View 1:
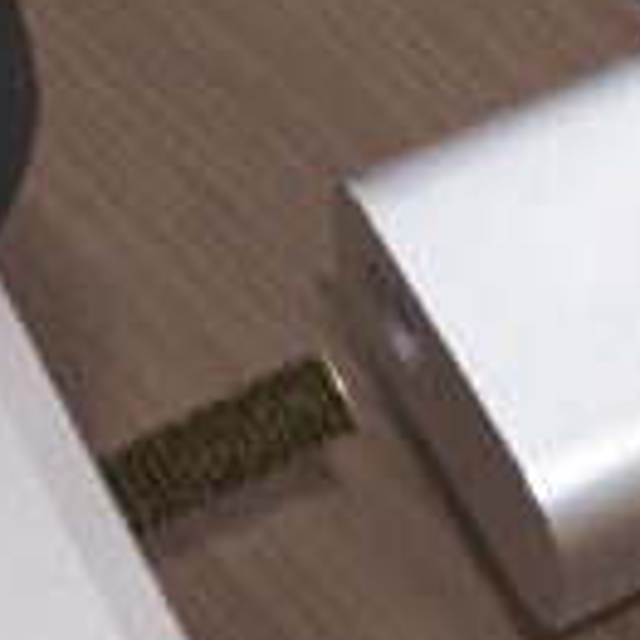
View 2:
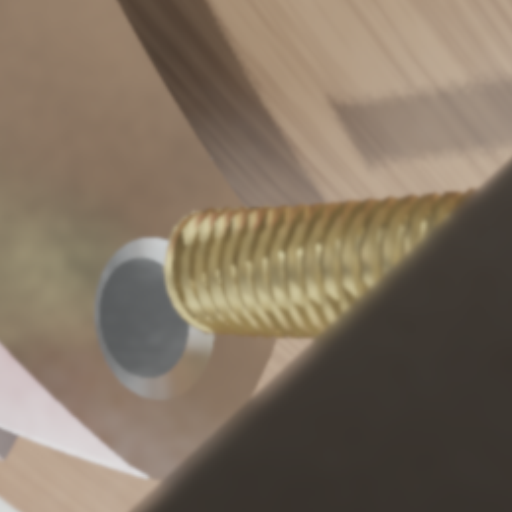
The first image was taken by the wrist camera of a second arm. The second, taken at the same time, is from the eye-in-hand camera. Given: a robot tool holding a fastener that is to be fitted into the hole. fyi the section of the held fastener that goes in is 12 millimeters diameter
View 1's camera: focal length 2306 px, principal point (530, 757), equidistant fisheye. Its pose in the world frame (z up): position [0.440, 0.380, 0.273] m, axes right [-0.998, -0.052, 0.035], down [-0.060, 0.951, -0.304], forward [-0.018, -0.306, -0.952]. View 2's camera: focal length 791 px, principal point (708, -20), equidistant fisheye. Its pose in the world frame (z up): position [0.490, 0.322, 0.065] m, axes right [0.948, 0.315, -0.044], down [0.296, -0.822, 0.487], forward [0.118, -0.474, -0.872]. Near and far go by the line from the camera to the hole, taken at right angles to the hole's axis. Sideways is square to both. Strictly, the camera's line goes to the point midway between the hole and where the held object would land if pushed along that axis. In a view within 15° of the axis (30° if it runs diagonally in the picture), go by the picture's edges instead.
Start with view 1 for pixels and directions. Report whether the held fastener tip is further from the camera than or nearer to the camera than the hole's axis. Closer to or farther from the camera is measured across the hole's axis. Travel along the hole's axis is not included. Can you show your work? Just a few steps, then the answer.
View 1: tip at (338, 390), hole at (394, 316)
View 2: tip at (207, 271), hole at (157, 319)
Let g be the gap along the axis, d the offset away from view 1's camera, and s the offset downward in view 1
s ≈ 5.2 mm
In view 1 it looks 9.7 mm out along the axis: 0.98 g + 0.21 d = 9.7
In view 2 it looks 4.9 mm out along the axis: 0.63 g + 0.69 d - 0.35 s = 4.9
Solving: g = 9.7 mm, d = 0.9 mm
Answer: Further

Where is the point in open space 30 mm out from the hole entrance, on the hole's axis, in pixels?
(166, 424)

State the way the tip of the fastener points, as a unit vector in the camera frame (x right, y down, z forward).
[0.87, -0.45, 0.18]

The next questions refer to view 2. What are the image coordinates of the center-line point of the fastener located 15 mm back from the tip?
(324, 271)

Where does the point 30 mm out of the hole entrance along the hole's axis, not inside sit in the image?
(387, 331)

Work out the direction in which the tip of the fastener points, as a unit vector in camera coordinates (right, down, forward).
[-0.97, 0.18, 0.15]

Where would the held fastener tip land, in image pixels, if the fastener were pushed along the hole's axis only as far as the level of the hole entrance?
(146, 269)

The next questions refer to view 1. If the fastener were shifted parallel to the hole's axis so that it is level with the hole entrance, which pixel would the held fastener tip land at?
(411, 356)

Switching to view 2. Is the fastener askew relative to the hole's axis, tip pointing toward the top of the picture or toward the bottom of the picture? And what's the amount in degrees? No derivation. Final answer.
0°
